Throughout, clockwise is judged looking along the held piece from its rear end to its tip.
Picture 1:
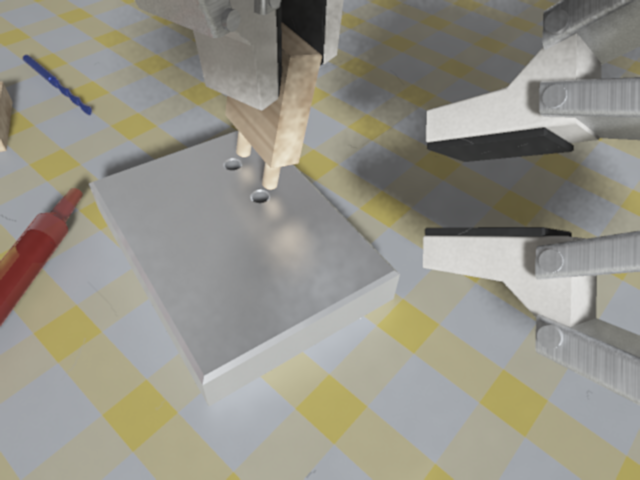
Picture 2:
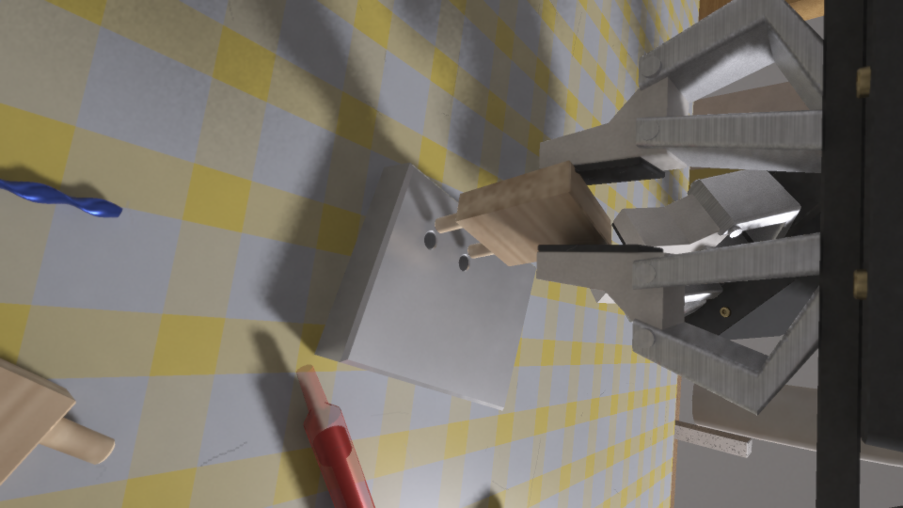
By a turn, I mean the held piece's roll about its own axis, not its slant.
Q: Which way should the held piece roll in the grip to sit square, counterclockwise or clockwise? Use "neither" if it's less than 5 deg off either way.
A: counterclockwise
